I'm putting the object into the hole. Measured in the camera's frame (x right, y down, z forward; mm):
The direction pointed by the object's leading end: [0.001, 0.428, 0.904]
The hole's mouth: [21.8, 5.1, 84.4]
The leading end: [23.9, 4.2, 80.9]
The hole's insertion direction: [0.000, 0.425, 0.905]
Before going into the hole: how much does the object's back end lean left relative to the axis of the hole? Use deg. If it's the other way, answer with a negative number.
0.1
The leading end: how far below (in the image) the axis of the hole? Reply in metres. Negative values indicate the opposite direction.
0.0006
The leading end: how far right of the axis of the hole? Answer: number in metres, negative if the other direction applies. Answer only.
0.0021
